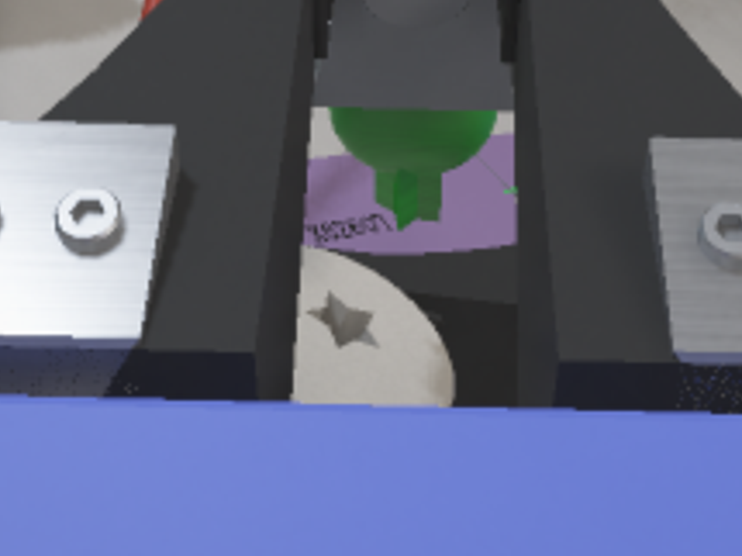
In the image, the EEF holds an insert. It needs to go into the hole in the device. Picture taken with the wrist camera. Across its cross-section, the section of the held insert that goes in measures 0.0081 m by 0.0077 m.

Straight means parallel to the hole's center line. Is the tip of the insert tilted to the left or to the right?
The tip is tilted to the right.

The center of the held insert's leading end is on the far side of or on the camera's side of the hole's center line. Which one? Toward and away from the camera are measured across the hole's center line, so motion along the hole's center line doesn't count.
far side

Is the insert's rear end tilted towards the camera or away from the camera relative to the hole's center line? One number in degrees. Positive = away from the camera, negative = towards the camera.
-29

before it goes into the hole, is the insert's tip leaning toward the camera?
no

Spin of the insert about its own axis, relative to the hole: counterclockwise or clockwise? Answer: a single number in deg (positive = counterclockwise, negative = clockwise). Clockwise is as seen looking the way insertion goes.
-6

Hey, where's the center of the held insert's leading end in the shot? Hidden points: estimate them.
(410, 203)

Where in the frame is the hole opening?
(345, 322)

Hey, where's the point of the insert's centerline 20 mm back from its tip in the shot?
(413, 91)

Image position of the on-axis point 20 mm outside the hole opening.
(419, 185)

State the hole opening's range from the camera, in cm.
19.9 cm

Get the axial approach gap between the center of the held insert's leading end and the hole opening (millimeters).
17 mm

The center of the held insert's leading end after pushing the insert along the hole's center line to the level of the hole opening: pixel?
(349, 316)

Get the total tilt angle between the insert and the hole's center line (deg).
32°
